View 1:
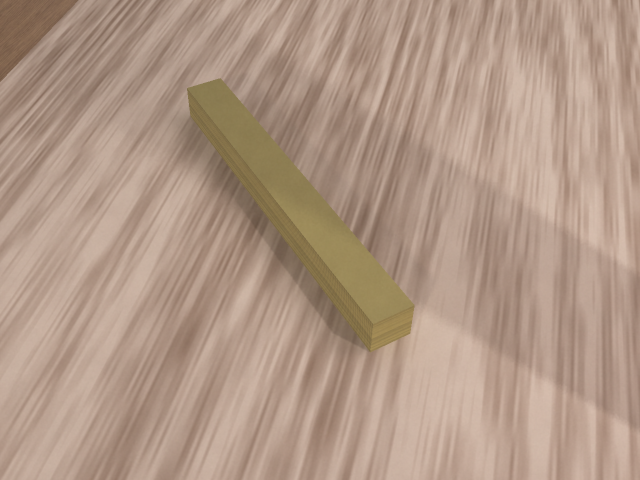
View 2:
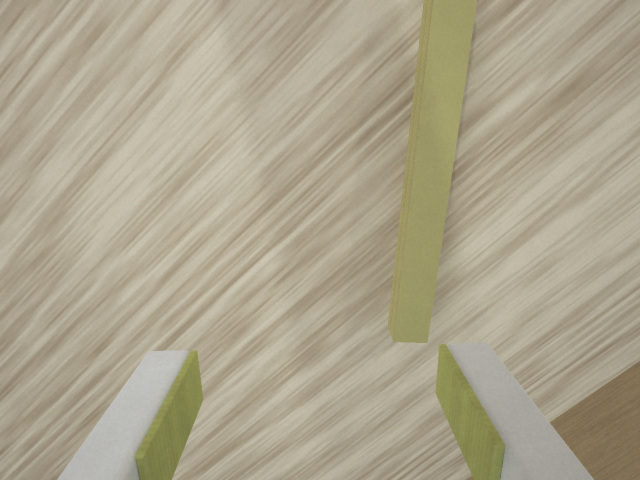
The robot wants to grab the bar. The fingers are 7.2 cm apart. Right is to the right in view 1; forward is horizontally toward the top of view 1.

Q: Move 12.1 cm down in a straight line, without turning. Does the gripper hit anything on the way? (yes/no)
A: no
